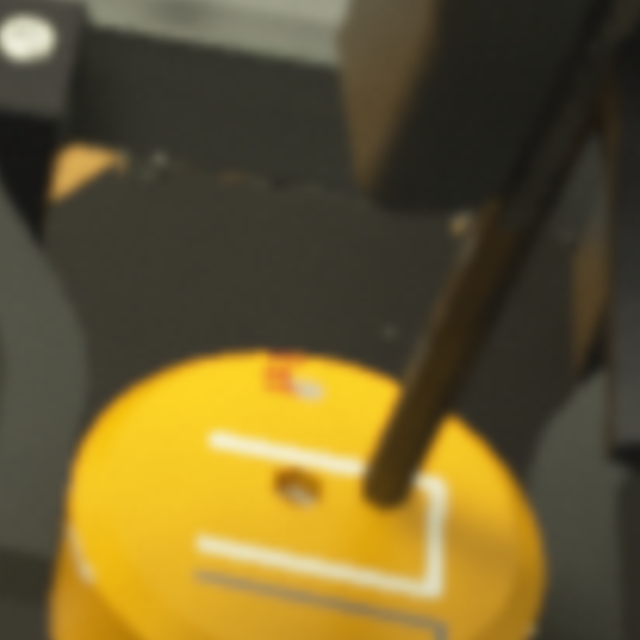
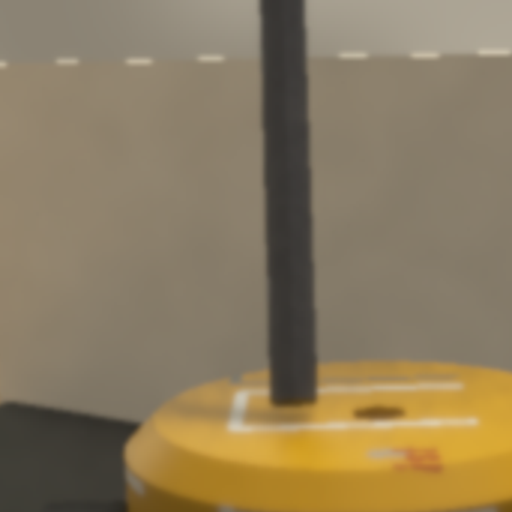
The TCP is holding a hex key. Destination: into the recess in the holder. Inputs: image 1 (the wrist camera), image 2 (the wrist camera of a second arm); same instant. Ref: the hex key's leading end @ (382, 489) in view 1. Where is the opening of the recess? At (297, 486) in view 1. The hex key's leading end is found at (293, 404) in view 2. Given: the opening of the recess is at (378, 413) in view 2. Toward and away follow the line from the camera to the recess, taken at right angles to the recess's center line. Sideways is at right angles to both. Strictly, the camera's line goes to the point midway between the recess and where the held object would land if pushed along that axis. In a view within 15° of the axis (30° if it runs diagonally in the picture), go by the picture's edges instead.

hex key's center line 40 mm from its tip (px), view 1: (486, 271)
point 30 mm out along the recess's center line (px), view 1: (373, 204)
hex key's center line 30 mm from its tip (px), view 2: (282, 19)
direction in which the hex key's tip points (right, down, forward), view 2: [0.03, 0.98, -0.17]
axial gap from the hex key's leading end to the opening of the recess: 1.0 mm
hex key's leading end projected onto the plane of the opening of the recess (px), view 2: (294, 417)
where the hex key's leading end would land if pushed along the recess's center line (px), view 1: (380, 498)
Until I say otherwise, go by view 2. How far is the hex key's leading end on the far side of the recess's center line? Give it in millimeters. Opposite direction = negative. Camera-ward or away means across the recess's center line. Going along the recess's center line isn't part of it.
-0.5
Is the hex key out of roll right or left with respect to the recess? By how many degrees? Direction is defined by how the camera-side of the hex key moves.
right, 4 degrees
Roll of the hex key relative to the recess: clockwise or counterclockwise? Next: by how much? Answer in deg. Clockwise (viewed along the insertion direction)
counterclockwise, 4 degrees
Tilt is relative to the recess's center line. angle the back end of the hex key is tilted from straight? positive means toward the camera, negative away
-21°
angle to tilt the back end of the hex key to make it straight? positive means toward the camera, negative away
+21°
